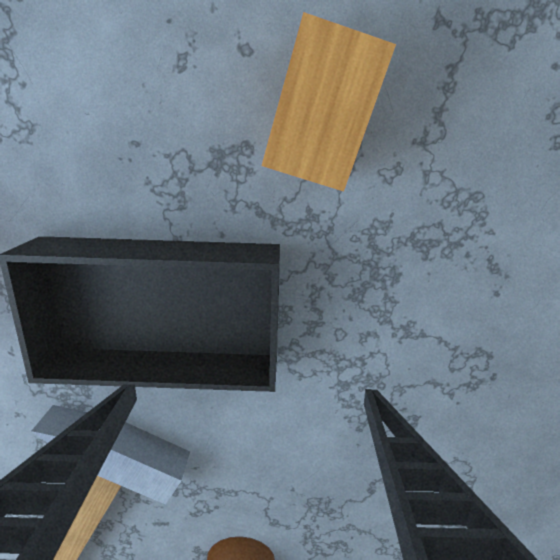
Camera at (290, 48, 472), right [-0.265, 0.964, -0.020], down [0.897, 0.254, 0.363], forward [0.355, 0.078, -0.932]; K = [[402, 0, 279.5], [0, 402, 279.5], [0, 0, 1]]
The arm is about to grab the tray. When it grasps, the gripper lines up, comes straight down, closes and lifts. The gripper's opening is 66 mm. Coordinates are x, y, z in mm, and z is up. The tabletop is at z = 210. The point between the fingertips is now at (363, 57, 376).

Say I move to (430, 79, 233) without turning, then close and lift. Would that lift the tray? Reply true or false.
true

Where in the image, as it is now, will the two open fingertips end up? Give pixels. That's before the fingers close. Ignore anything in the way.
(228, 346) and (324, 348)
